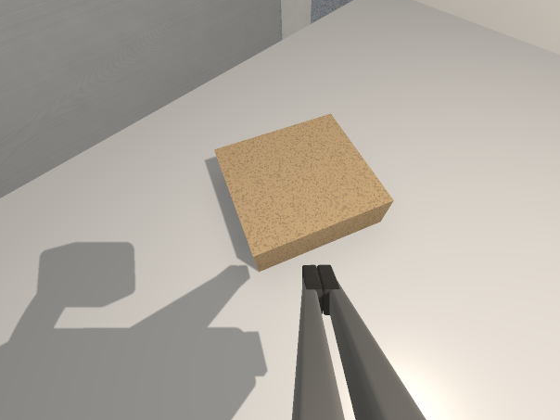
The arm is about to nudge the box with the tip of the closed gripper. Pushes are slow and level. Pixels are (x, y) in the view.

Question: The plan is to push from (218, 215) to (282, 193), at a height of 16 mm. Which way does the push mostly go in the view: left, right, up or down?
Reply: right

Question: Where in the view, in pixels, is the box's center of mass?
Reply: (297, 185)

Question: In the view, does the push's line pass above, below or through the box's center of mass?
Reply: Through it

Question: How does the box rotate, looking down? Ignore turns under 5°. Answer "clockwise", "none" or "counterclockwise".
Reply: none
